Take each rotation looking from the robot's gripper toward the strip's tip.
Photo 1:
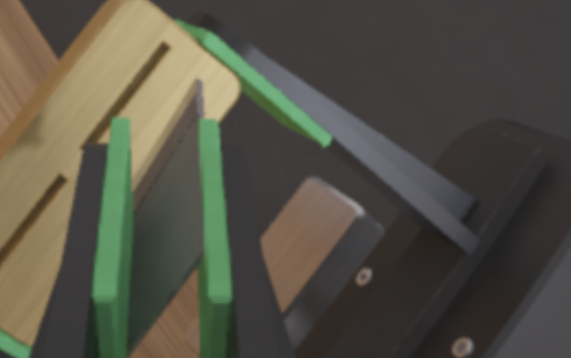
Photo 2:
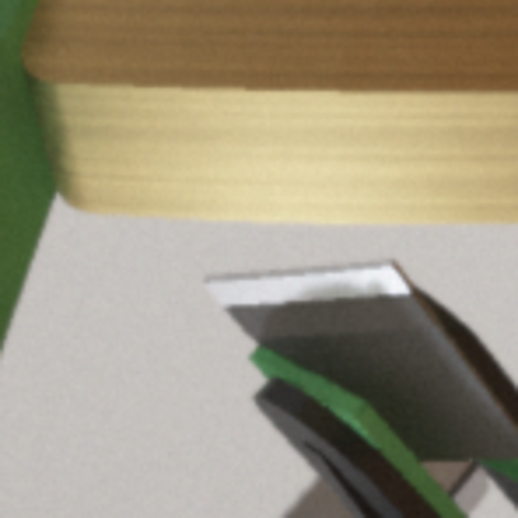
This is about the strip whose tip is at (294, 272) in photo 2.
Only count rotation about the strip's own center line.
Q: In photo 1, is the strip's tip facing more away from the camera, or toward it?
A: Away

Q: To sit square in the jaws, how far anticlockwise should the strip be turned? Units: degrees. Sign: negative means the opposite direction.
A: 28
